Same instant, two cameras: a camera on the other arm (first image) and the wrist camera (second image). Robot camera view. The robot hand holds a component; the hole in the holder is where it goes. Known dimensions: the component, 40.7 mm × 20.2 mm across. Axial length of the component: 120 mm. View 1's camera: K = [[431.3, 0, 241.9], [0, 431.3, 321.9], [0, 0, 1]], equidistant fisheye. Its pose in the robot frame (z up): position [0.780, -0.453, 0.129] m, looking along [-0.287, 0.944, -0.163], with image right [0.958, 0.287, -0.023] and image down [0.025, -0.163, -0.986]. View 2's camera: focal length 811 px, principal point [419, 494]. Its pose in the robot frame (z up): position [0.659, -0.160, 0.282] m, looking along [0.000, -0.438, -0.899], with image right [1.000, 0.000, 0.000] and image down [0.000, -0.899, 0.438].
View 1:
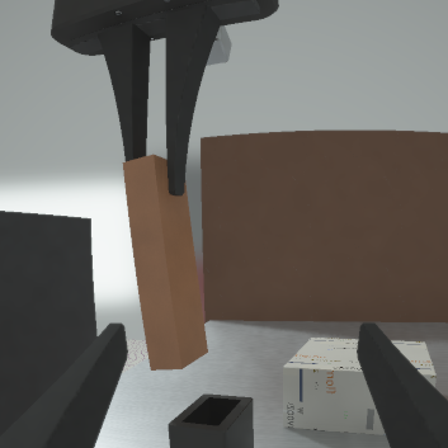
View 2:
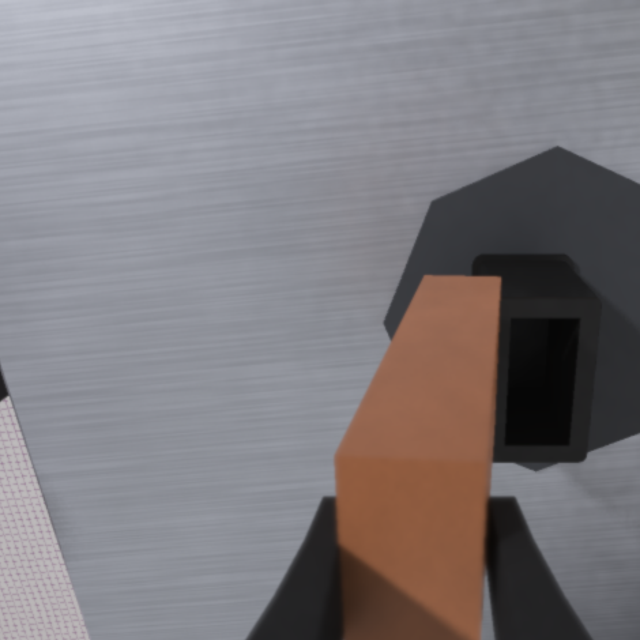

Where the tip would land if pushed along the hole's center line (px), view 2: [457, 329]
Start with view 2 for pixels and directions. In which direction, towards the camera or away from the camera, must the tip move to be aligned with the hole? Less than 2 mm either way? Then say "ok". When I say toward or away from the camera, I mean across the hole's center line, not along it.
Away
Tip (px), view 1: [181, 360]
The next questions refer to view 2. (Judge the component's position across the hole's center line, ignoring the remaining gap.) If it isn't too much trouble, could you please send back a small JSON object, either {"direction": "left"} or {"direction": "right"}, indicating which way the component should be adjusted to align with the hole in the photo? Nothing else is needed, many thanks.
{"direction": "right"}
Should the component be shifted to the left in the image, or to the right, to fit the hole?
It should be shifted to the right.
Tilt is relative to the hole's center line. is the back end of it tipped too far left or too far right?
left
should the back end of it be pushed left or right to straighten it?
right
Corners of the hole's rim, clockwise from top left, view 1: [181, 421], [209, 397], [241, 399], [218, 426]
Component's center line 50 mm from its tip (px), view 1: [168, 278]
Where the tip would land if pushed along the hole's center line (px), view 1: [183, 396]
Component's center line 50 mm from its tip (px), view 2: [447, 415]
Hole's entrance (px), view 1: [213, 410]
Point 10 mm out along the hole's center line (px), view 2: [545, 394]
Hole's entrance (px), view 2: [541, 384]
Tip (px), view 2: [460, 351]
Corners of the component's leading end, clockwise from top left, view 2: [424, 275], [501, 276], [494, 422], [424, 419]
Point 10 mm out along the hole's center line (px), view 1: [212, 393]
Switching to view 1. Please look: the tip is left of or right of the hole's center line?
Left
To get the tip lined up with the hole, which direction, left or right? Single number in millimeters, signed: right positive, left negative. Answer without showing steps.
17.3
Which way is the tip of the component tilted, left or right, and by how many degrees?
Right, 5.7 degrees
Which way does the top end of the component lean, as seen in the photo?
Left
